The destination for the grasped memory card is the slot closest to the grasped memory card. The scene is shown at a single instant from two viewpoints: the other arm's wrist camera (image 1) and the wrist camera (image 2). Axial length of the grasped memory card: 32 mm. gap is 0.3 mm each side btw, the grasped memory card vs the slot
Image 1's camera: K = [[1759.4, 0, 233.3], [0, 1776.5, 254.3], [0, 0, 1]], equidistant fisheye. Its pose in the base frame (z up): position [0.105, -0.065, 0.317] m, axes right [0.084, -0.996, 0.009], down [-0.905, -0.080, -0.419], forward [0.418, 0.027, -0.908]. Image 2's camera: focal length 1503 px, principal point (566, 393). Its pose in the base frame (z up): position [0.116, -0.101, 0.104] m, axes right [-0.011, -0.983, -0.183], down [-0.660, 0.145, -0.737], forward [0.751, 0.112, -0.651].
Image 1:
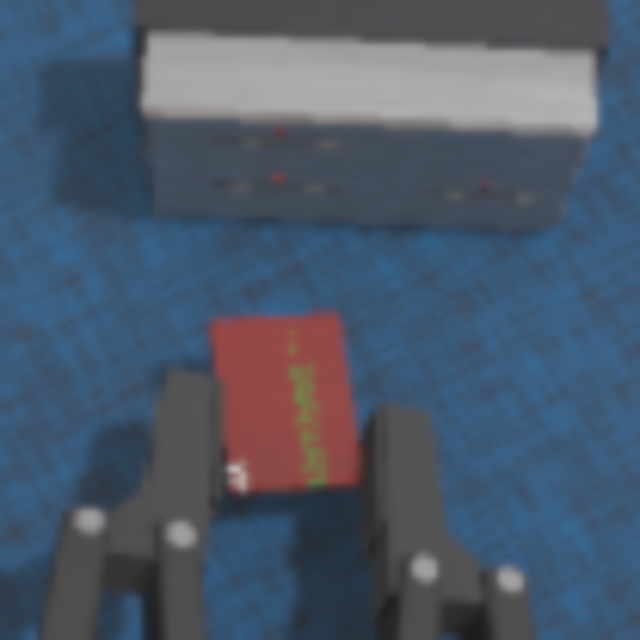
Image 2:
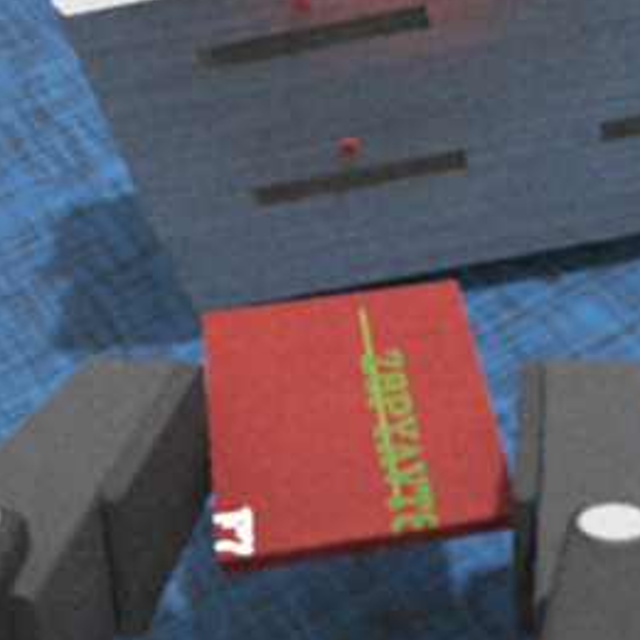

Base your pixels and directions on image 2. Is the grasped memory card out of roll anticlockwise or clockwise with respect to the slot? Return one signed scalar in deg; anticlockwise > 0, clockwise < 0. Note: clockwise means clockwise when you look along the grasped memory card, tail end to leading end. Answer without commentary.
-11
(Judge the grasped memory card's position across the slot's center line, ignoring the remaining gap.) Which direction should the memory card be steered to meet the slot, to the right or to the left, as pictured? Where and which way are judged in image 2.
It should be steered to the right.
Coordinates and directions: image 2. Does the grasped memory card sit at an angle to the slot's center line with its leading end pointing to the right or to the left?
Left
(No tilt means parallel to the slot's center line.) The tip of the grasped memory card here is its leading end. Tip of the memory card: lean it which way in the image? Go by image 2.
Right
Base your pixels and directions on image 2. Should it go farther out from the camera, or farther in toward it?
Farther out from the camera, 4.6 mm.
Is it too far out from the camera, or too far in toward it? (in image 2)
Too far in toward the camera, 4.6 mm.
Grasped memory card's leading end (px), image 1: (274, 318)
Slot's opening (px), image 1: (277, 186)
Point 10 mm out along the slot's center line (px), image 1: (275, 234)
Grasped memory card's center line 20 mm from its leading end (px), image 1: (288, 423)
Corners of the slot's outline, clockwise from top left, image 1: (212, 180), (341, 186), (340, 192), (212, 187)
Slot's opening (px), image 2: (359, 179)
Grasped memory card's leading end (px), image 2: (331, 304)
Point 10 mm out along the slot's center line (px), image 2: (354, 230)
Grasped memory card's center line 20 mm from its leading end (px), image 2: (355, 444)
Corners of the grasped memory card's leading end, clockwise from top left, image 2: (201, 312), (455, 278), (456, 296), (205, 329)
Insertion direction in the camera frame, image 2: [-0.05, -0.65, 0.76]
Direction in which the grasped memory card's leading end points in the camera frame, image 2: [-0.22, -0.64, 0.74]
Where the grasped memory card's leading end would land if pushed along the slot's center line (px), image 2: (348, 142)
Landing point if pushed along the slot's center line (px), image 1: (278, 174)
